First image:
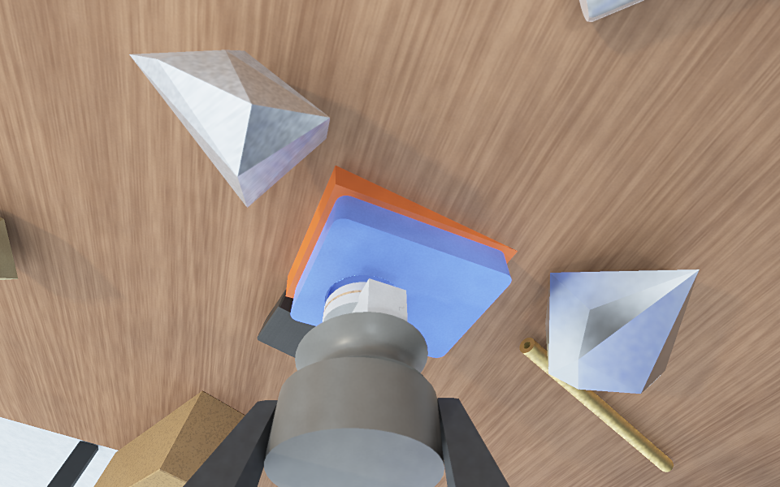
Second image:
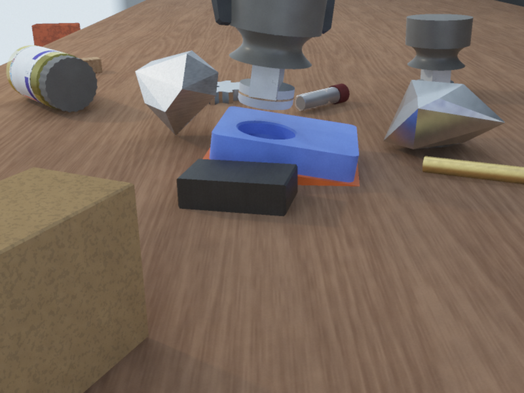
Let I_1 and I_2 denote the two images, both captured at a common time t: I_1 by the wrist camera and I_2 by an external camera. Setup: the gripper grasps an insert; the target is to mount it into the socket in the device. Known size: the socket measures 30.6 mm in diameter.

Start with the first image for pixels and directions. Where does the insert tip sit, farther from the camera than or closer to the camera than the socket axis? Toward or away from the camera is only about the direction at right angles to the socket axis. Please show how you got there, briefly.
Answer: The first image: tip at (364, 308), socket at (364, 302)
The second image: tip at (265, 103), socket at (266, 129)
Let g be the gap along the axis, d the offset away from the first image's camera, and s the offset to the right in the first image
s ≈ 0.0 mm
In the first image it looks 2.0 mm out along the axis: 0.75 g + 0.66 d = 2.0
In the second image it looks 13.8 mm out along the axis: 0.96 g - 0.26 d + 0.08 s = 13.8
Solving: g = 11.6 mm, d = -10.2 mm
=> Closer
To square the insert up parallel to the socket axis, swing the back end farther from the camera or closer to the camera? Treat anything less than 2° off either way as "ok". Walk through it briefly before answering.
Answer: If it were straight, the insert would be seen about 50° from end-on
It's seen about 49° from end-on
Its back end leans 50 - 49 = 1° closer to the camera, so its tip points farther from the camera
=> ok
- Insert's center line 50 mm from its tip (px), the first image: (356, 438)
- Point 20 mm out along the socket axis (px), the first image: (362, 343)
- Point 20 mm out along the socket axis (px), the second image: (272, 92)
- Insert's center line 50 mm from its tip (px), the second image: (277, 6)
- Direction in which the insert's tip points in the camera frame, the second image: [-0.12, 0.93, 0.35]
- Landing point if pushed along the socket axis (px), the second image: (262, 124)
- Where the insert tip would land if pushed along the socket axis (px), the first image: (365, 285)
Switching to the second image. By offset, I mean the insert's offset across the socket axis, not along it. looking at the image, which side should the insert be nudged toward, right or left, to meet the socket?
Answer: right
